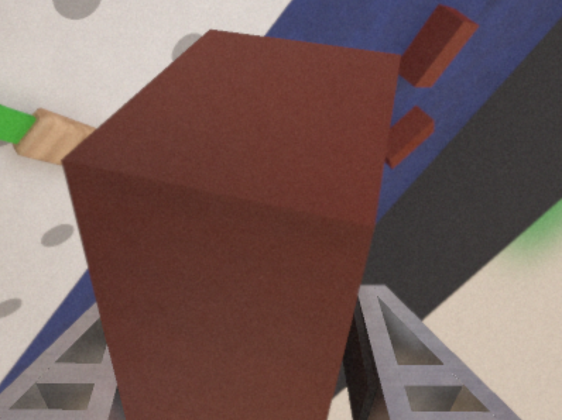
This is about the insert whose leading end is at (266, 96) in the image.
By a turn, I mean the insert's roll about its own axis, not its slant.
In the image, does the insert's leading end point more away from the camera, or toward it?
Toward
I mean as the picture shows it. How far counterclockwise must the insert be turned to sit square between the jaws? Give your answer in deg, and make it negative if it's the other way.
+17
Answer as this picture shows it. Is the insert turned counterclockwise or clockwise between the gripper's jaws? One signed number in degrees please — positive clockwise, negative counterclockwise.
+17
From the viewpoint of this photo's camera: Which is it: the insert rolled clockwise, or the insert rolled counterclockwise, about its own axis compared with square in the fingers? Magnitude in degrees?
17° clockwise
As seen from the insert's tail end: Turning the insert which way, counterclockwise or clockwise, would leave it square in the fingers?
Clockwise
